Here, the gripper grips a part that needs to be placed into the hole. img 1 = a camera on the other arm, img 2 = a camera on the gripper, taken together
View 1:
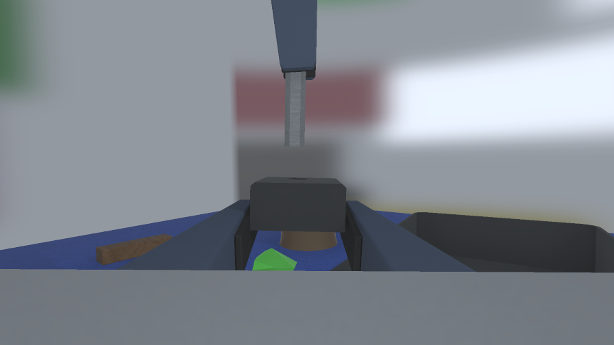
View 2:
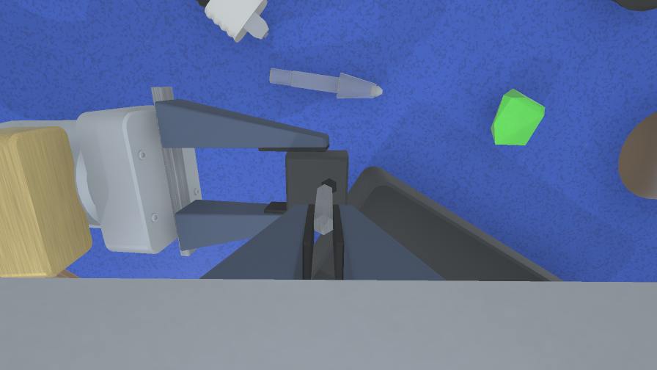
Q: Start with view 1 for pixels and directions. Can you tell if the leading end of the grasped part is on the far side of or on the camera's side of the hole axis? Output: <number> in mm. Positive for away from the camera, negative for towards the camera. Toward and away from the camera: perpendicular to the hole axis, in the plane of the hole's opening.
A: -2.0
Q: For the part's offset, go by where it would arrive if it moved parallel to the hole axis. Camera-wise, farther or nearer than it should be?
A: Nearer
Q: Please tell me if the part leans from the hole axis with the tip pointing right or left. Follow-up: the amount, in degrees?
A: 0°
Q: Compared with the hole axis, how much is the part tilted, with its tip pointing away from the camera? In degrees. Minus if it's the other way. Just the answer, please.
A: 1
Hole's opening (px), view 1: (298, 178)
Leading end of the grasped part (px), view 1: (294, 146)
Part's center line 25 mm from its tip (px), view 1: (295, 81)
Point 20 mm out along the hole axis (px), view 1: (299, 128)
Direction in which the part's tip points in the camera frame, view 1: [-0.02, 1.00, 0.06]
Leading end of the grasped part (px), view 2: (324, 192)
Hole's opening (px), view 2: (329, 186)
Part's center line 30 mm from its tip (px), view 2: (323, 219)
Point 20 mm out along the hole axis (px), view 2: (329, 201)
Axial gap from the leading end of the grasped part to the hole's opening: 12.7 mm
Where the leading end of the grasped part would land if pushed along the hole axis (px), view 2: (324, 183)
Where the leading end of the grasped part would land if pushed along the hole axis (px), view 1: (293, 179)
